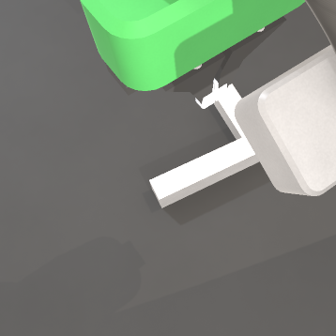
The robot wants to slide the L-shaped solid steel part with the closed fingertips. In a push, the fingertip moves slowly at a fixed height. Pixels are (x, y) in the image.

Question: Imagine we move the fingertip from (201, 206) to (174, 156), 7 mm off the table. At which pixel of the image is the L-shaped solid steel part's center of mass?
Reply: (221, 149)

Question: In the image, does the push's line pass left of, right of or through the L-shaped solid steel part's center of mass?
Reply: Left of it

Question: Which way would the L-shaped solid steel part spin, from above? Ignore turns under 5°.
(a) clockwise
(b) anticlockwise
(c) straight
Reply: a
